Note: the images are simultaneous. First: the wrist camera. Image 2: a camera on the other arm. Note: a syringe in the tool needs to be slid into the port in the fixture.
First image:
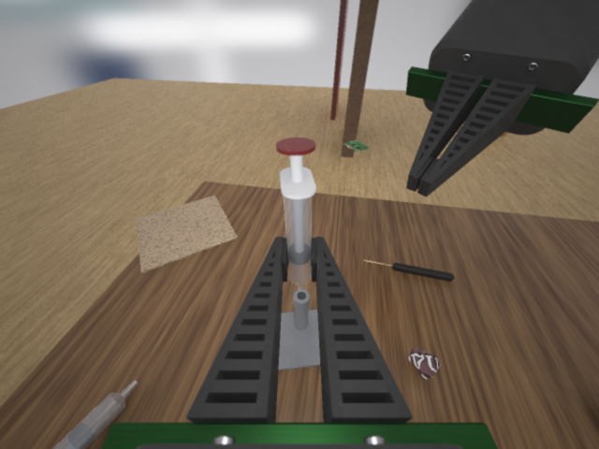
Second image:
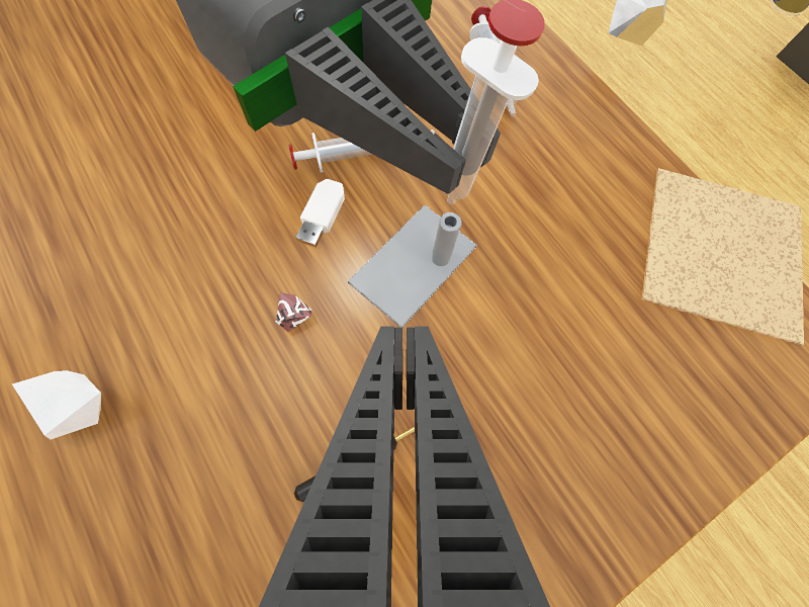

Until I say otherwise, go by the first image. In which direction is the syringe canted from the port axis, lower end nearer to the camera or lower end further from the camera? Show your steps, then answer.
If it were straight, the syringe would be seen about 33° from end-on
It's seen about 36° from end-on
Its upper end leans 36 - 33 = 3° further from the camera, so its lower end points nearer to the camera
Answer: Nearer
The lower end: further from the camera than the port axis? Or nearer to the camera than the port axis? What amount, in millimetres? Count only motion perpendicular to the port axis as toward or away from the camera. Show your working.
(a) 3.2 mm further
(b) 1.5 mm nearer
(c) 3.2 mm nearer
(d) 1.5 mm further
The first image: lower end at (300, 288), port at (301, 295)
The second image: lower end at (450, 201), port at (450, 221)
Let g be the gap along the axis, d the offset away from the first image's camera, and s the offset to the right in the first image
s ≈ -0.6 mm
In the first image it looks 4.1 mm out along the axis: 0.51 g + 0.86 d = 4.1
In the second image it looks 8.8 mm out along the axis: 0.52 g - 0.45 d - 0.72 s = 8.8
Solving: g = 13.4 mm, d = -3.2 mm
Answer: c
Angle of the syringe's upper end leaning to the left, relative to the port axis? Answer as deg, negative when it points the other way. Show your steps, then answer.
Lower end at (300, 288)
50 mm back along its center line: (298, 226)
If it were straight, that would be at (301, 230)
The difference has a component of 2.6 px to the left
At about 2.08 px/mm, that's 2.6 / 2.08 = 1.2 mm
Its upper end leans asin(1.2 / 50) = 1° that way, so its lower end points to the right
Answer: +1
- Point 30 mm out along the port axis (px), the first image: (301, 268)
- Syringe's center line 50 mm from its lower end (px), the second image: (478, 125)
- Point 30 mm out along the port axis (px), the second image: (460, 185)
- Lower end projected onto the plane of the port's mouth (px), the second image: (447, 216)
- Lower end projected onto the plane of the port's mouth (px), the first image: (300, 300)
